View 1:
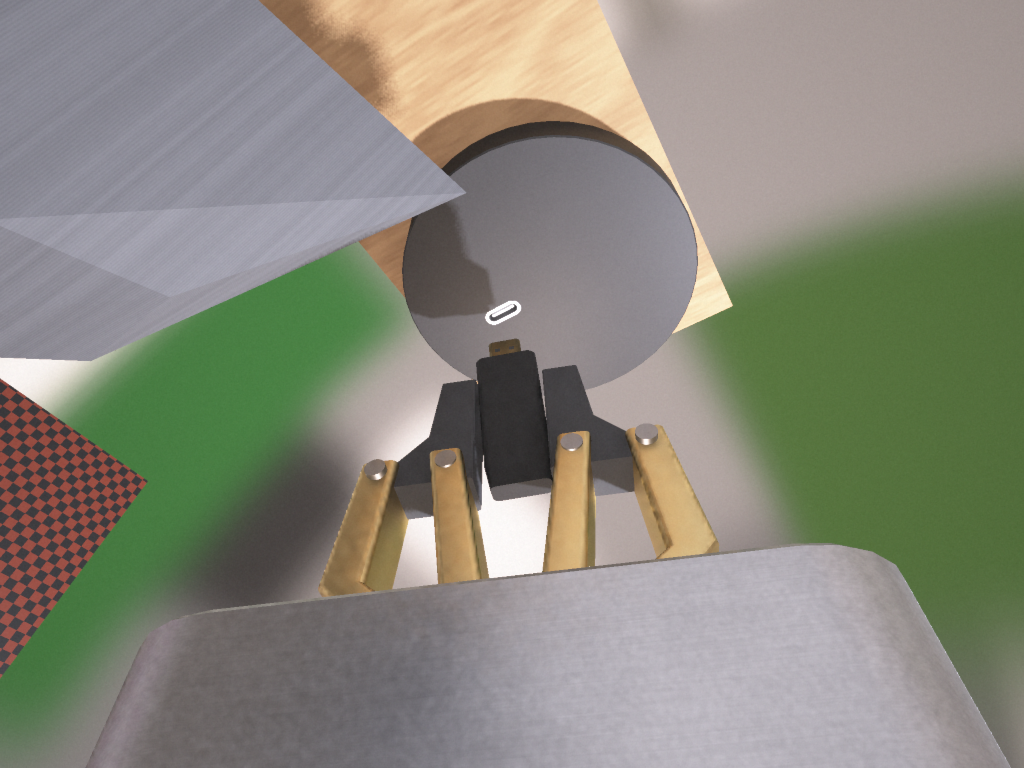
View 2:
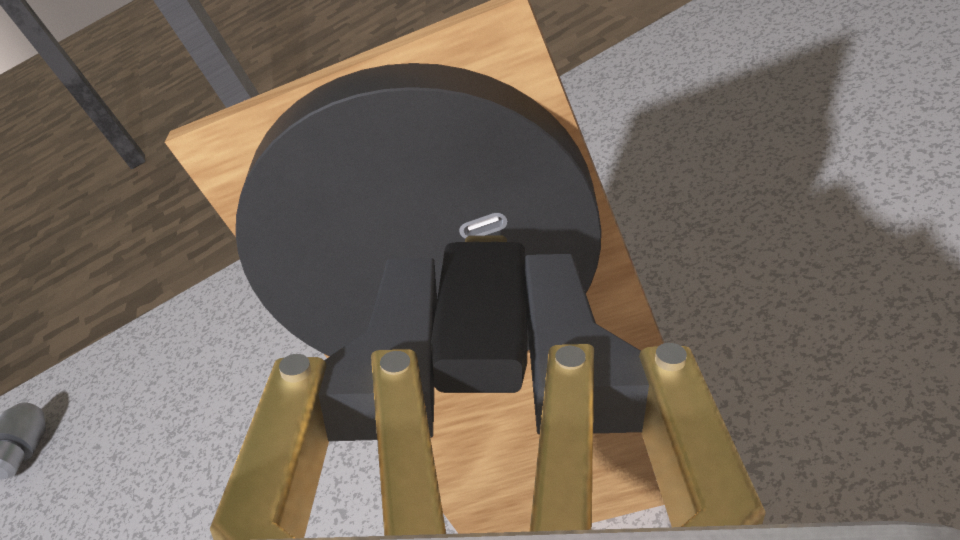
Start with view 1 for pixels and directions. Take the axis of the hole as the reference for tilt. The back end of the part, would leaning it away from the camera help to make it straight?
No
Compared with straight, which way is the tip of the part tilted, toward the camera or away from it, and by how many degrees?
Toward the camera, 9.5°
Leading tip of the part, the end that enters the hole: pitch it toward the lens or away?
Away
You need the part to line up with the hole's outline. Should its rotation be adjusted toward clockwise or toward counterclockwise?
It should be adjusted toward counterclockwise.
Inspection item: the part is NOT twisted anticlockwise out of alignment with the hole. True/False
True
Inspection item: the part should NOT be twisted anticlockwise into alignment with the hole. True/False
False
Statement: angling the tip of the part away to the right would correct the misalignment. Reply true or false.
true
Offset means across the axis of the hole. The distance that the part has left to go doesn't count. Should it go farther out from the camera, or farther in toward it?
Farther in toward the camera, 3.5 mm.
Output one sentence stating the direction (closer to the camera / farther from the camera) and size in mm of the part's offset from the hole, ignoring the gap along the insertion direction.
The part is 3.5 mm farther from the camera.
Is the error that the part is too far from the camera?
Yes
